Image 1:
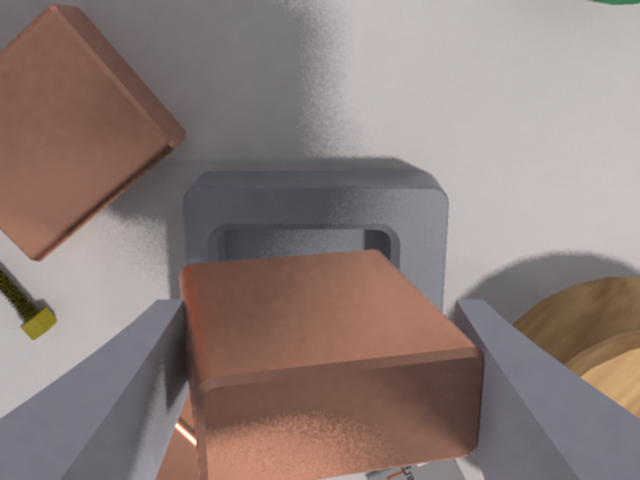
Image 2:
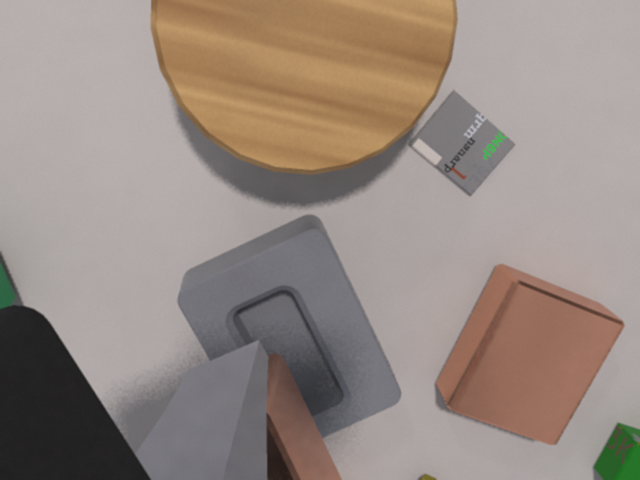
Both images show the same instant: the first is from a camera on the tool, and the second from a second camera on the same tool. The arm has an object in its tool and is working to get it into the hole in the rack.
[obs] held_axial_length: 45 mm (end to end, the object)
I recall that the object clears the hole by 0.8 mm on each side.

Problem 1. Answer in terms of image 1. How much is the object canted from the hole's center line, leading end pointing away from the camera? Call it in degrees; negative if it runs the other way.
2

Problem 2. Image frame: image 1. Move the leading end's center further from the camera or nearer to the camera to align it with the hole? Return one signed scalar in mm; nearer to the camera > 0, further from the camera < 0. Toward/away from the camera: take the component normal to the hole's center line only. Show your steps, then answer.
Image 1: leading end at (285, 297), hole at (304, 270)
Image 2: leading end at (282, 433), hole at (290, 361)
Let g be the gap along the axis, d the offset away from image 1's camera, and s the offset to the right in image 1
s ≈ -3.3 mm
In image 1 it looks 5.4 mm out along the axis: 0.35 g + 0.94 d + 0.03 s = 5.4
In image 2 it looks 17.2 mm out along the axis: 0.45 g - 0.19 d - 0.87 s = 17.2
Solving: g = 29.7 mm, d = -5.2 mm
So: -5.2
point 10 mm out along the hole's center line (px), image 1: (302, 286)
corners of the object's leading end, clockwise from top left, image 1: (183, 267), (378, 252), (376, 324), (188, 344)
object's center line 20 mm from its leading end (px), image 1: (308, 342)
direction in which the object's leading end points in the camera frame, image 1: [-0.24, -0.29, 0.93]
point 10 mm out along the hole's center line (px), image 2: (292, 378)
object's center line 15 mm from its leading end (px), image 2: (278, 457)
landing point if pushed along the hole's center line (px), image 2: (277, 377)
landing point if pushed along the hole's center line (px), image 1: (291, 248)

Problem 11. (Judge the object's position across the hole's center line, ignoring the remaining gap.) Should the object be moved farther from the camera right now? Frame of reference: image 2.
No

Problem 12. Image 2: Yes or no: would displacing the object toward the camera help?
Yes

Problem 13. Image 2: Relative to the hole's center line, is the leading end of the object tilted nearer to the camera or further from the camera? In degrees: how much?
13° further

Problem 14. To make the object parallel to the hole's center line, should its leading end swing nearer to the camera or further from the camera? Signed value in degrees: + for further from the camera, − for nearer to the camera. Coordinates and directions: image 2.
-13
